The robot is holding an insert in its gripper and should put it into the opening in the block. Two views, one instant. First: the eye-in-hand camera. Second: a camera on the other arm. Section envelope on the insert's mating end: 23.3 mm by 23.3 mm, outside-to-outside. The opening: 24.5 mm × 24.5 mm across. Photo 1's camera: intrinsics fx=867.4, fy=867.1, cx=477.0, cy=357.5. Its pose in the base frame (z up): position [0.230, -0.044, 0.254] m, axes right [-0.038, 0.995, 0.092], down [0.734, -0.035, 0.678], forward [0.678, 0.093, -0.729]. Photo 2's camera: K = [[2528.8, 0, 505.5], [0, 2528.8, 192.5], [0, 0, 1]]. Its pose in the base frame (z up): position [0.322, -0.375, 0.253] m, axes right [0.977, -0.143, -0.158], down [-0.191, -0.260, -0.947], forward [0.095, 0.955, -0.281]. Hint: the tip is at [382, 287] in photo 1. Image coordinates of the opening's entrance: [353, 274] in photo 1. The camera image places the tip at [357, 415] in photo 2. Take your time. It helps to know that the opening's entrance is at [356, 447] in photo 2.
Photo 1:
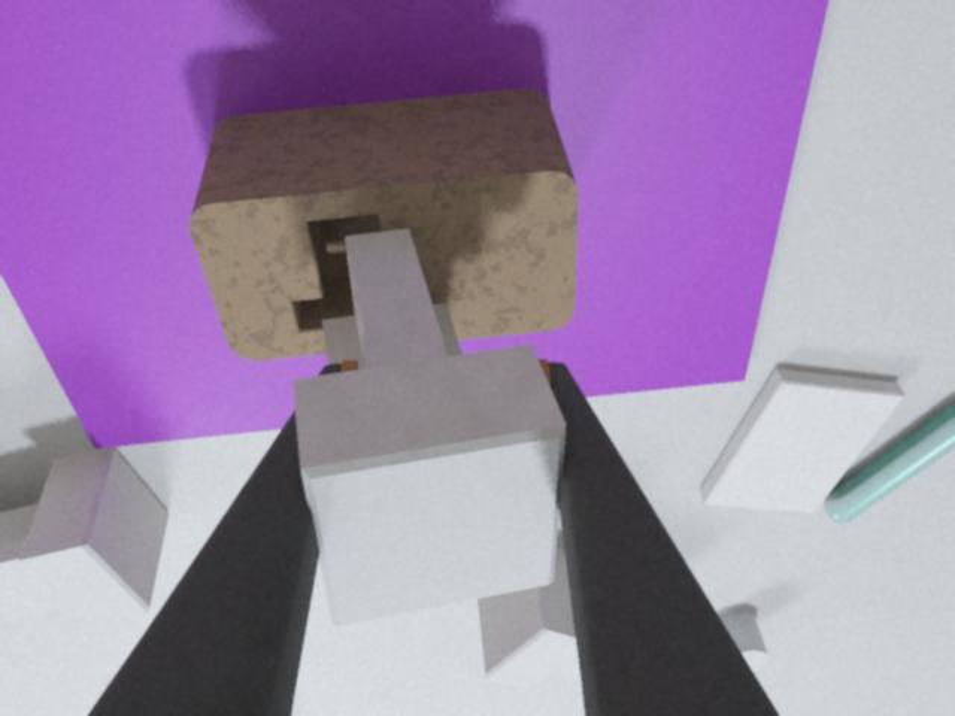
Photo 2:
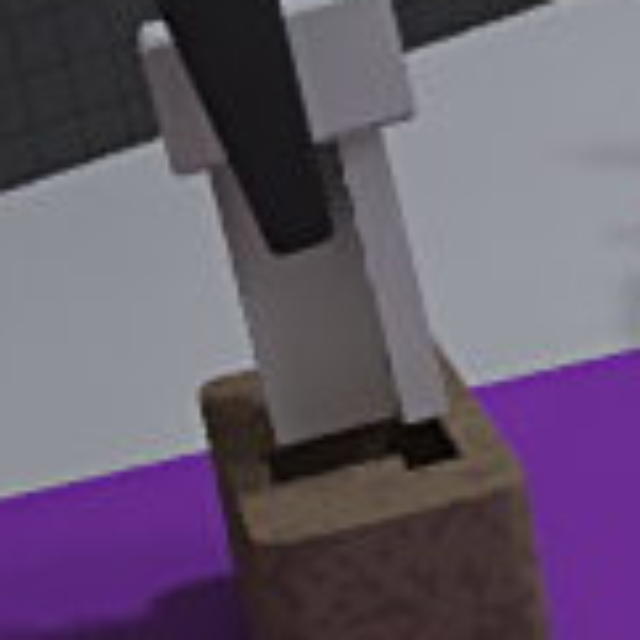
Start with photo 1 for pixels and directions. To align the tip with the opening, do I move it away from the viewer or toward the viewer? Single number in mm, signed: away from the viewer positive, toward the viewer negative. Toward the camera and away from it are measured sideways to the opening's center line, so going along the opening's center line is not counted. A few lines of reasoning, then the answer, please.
Photo 1: tip at [382, 287], opening at [353, 274]
Photo 2: tip at [357, 415], opening at [356, 447]
Let g be the gap along the axis, d the offset away from photo 1's camera, and s the offset to the right in photo 1
s ≈ 5.3 mm
In photo 1 it looks 2.1 mm out along the axis: 0.61 g + 0.8 d - 0.02 s = 2.1
In photo 2 it looks 4.2 mm out along the axis: 0.93 g - 0.01 d + 0.36 s = 4.2
Solving: g = 2.5 mm, d = 0.9 mm
Answer: -0.9
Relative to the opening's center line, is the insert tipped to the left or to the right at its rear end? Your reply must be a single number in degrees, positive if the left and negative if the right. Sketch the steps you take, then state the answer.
Tip at [382, 287]
50 mm back along its center line: [431, 490]
If it were straight, that would be at [386, 507]
The difference has a component of 44.2 px to the right
At about 7.17 px/mm, that's 44.2 / 7.17 = 6.2 mm
Its rear end leans asin(6.2 / 50) = 7° that way, so its tip points to the left
Answer: -7
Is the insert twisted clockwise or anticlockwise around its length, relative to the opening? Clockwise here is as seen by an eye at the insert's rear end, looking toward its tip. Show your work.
Across its tip, its midline runs from [318, 295] to [445, 278]
Matched to the opening, that would run from [318, 298] to [444, 275]
So it's rolled about 3° clockwise
Answer: Clockwise
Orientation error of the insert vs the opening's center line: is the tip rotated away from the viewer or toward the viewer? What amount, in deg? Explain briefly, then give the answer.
If it were straight, the insert would be seen about 38° from end-on
It's seen about 35° from end-on
Its rear end leans 38 - 35 = 3° toward the viewer, so its tip points away from the viewer
Answer: 3° away
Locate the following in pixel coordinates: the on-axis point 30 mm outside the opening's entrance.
[351, 390]
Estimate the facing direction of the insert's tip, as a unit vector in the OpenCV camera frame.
[-0.22, -0.63, 0.75]
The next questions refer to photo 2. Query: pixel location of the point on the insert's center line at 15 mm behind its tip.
[331, 312]
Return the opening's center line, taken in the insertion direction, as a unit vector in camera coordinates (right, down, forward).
[0.16, 0.95, 0.28]
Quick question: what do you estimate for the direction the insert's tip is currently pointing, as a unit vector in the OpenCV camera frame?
[0.23, 0.96, 0.16]
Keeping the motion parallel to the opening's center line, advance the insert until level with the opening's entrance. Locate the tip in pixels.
[360, 432]
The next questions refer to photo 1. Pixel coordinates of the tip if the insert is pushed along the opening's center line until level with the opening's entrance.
[382, 278]
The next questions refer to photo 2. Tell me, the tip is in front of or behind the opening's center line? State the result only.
Behind
